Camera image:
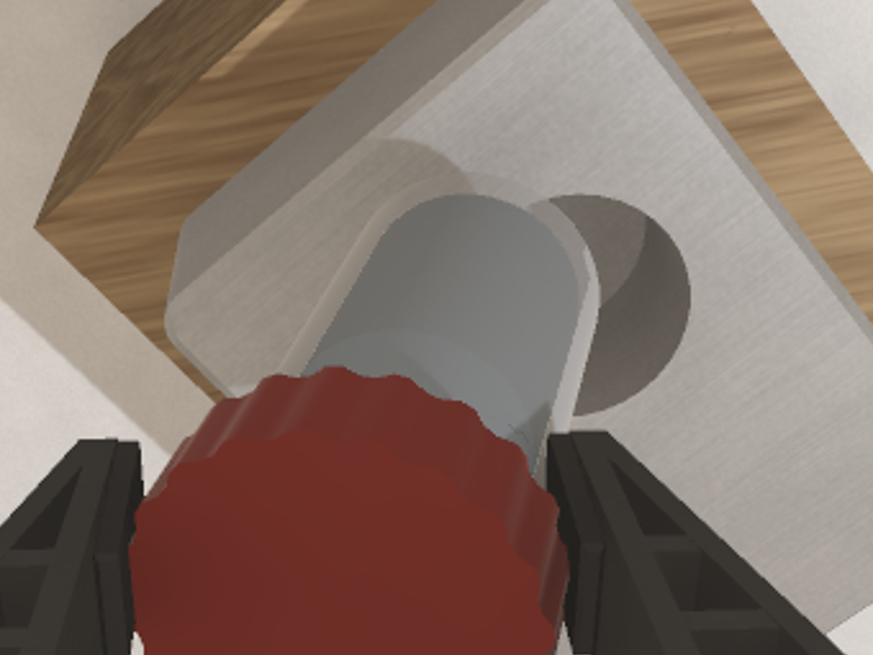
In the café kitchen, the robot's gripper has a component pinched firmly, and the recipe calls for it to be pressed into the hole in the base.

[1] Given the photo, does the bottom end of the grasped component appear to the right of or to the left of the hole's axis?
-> left
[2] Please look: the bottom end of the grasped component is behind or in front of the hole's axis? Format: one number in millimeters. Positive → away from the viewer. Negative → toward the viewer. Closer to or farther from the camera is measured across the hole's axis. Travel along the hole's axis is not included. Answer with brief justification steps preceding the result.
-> Tip at (475, 288), hole at (571, 310)
Gap along the axis ≈ 11.7 mm
Pushed straight in, it lands at (465, 250)
Its miss has a component of 90.7 px toward the viewer
Scale that way ≈ 7.76 px/mm
Offset = 90.7 / 7.76 = 11.7 mm
Final answer: -11.7
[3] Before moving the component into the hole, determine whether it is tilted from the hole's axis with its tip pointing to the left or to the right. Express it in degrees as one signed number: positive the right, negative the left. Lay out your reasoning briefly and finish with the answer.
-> Tip at (475, 288)
50 mm back along its center line: (368, 539)
If it were straight, that would be at (535, 522)
The difference has a component of 165.2 px to the left
At about 11.97 px/mm, that's 165.2 / 11.97 = 13.8 mm
Its tail end leans asin(13.8 / 50) = 16° that way, so its tip points to the right
Final answer: 16
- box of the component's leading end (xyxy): [365, 181, 587, 388]
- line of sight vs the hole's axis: 25°
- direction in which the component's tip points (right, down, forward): [0.22, -0.52, 0.83]
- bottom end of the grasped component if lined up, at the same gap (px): (587, 351)
